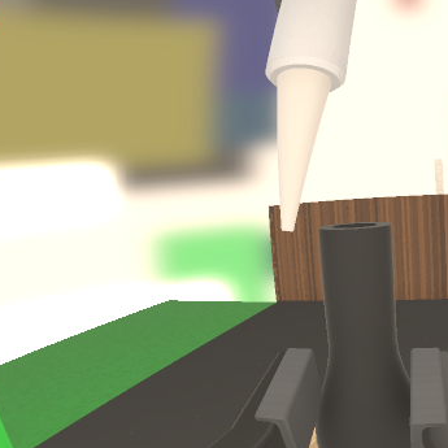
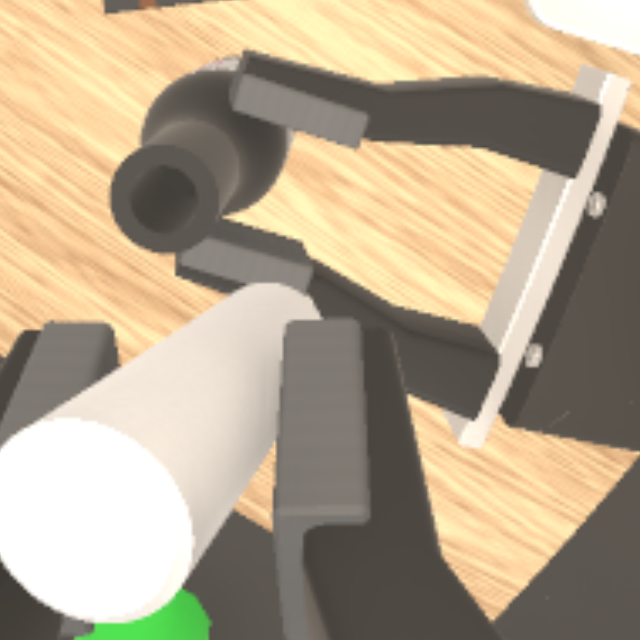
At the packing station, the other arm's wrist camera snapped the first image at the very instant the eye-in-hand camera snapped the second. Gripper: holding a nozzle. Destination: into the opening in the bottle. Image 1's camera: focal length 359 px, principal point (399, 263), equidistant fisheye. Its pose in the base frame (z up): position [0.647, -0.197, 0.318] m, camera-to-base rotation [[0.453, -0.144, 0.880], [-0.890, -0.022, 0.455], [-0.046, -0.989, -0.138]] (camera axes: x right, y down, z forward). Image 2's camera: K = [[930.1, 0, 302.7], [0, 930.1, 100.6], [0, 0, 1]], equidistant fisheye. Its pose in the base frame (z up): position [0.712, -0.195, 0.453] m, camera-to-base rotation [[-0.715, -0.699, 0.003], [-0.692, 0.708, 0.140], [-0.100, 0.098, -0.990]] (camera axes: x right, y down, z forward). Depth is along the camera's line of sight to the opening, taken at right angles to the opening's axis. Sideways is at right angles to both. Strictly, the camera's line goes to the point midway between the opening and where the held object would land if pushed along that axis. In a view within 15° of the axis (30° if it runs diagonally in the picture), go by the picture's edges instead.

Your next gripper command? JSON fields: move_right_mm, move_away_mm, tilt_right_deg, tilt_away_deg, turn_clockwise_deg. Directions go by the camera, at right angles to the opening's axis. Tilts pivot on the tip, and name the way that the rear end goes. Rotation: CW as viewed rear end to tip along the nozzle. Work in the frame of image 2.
{"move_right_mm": -26.4, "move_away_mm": -5.7, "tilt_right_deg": 10, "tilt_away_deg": 5, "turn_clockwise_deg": 0}
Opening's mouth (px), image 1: (354, 225)
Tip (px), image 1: (287, 231)
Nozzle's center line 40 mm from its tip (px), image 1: (314, 26)
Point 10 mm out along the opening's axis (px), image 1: (352, 183)
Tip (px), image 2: (306, 301)
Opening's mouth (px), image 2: (163, 199)
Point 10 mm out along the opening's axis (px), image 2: (150, 214)
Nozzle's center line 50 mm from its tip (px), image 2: (226, 384)
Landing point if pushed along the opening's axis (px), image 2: (306, 297)
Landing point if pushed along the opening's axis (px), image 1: (288, 242)
